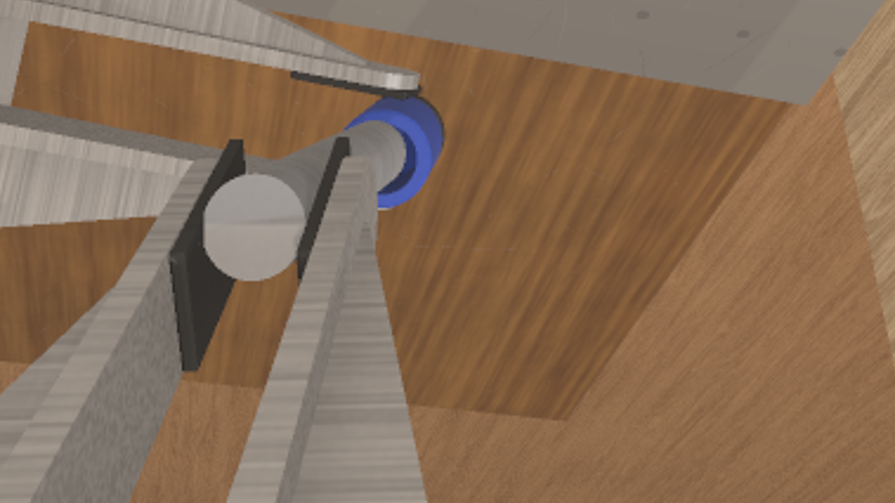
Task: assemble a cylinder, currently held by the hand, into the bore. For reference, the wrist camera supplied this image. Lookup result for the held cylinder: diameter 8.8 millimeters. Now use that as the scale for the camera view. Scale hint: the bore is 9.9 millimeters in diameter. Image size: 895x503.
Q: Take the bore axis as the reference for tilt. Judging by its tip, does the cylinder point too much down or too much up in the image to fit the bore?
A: down
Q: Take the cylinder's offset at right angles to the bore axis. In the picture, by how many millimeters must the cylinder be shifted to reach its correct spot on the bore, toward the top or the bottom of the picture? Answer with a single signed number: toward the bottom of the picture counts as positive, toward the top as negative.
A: +2 mm
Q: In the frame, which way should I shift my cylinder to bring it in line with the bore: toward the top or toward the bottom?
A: bottom
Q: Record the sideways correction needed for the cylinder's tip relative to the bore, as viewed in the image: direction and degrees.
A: Left, 2°
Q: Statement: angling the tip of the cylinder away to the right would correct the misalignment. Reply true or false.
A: false
